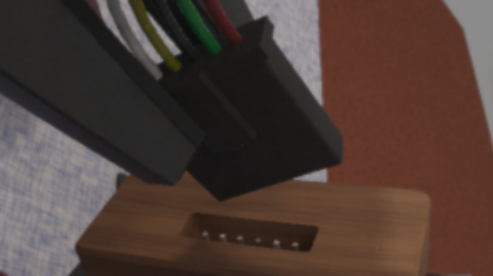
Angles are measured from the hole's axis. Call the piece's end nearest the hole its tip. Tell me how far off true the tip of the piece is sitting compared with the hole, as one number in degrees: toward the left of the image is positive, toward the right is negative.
-26°

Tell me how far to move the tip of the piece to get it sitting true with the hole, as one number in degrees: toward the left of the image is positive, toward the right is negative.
26°

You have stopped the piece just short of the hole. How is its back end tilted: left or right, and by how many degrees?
Left, 26°

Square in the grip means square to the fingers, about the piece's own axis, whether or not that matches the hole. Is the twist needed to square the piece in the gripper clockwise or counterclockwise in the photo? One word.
clockwise

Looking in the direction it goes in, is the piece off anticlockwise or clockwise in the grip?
anticlockwise

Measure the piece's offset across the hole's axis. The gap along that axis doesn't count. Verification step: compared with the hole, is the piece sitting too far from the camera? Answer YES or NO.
YES

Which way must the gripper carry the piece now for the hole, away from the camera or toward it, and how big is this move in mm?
Toward the camera, 1.2 mm.

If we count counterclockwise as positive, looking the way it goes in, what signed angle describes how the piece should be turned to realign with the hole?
-8°

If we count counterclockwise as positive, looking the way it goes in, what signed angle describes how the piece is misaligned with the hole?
8°

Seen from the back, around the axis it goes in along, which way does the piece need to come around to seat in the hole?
Clockwise

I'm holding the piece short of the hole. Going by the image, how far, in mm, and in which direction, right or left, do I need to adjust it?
6.2 mm, left

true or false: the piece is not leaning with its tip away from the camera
false
